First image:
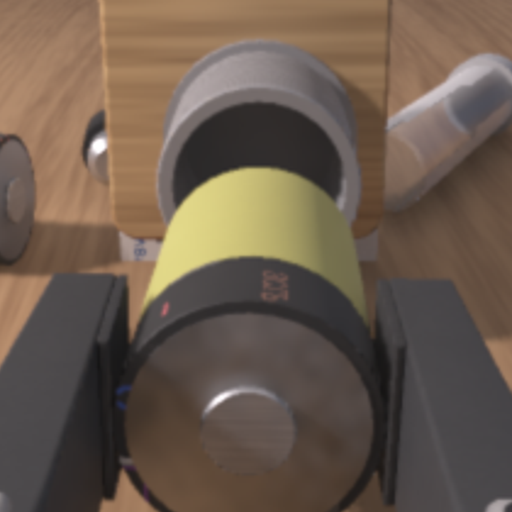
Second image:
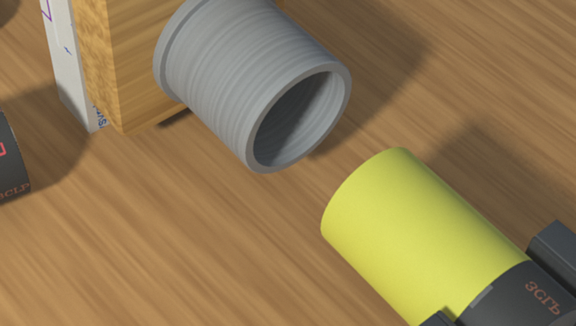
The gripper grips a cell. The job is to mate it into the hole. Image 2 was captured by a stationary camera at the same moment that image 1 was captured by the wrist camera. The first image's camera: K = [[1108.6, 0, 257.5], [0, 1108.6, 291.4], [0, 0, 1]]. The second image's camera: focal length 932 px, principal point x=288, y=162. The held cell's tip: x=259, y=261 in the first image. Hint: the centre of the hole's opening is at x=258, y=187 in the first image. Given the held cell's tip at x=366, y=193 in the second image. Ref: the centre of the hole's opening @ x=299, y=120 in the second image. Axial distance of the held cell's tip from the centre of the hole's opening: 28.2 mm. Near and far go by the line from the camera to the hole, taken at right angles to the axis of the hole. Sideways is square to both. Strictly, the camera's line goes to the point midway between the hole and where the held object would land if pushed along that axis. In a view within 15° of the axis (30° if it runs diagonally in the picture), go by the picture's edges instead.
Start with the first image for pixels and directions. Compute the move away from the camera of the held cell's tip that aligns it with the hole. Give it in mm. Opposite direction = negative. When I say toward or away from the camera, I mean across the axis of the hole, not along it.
-5
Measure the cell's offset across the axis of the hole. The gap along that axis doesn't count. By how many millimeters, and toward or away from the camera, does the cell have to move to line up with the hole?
5 mm toward the camera.
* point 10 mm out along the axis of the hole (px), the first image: x=258, y=203
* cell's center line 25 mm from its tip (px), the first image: x=255, y=316
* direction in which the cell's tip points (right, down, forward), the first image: [0.02, -0.35, 0.93]
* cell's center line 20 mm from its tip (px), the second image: x=417, y=242
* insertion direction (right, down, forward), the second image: [-0.64, -0.62, 0.45]
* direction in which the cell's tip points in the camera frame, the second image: [-0.63, -0.62, 0.47]
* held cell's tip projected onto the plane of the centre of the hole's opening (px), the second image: x=299, y=130
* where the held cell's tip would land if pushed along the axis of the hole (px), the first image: x=260, y=211
